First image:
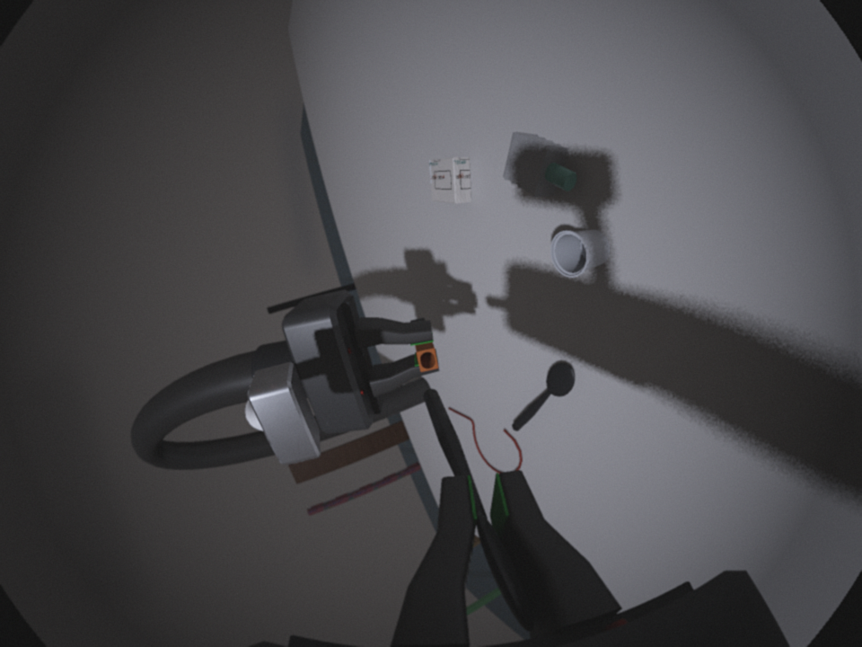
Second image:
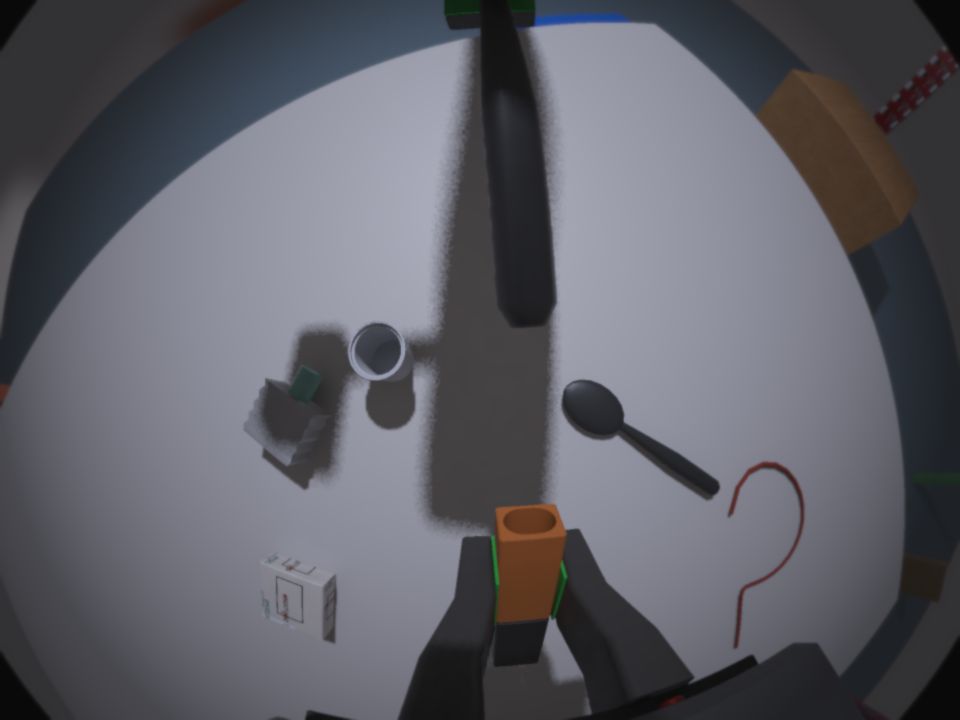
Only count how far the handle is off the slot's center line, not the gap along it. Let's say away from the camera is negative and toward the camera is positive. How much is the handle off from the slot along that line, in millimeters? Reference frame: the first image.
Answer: +3 mm
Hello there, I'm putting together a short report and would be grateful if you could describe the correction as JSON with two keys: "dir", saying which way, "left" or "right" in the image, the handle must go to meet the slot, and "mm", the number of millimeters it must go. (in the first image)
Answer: {"dir": "right", "mm": 3}
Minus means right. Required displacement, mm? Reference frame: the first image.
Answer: -3 mm
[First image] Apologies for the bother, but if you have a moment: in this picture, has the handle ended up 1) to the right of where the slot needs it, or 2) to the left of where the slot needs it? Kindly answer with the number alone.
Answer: 2
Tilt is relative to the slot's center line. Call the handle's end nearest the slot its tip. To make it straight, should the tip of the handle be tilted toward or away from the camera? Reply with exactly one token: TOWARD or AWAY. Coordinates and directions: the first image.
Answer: TOWARD
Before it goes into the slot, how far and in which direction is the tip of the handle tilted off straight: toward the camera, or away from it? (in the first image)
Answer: 3° away from the camera
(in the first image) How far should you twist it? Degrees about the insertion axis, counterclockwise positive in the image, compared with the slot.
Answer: -11
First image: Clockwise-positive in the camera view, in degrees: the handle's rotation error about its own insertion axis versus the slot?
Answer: -11°
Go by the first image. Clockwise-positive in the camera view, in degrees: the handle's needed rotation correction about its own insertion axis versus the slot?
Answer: 11°
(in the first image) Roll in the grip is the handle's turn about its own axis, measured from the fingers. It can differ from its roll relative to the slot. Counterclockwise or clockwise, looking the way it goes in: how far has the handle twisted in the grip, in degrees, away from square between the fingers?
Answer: counterclockwise, 20 degrees
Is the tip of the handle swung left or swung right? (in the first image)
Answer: It's swung left.
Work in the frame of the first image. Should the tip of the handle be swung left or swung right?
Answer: It should be swung right.
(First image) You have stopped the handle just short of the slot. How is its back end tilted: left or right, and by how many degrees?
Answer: Right, 4°
